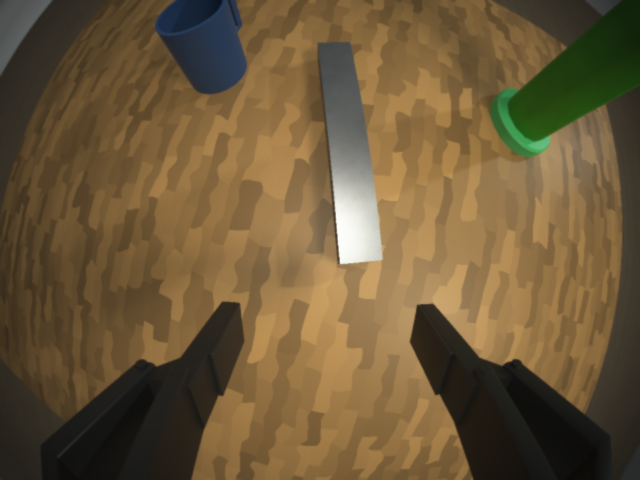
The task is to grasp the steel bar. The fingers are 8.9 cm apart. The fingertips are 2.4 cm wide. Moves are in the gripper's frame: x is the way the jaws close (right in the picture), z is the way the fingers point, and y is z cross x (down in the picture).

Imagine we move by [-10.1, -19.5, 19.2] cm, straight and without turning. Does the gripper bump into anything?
Yes
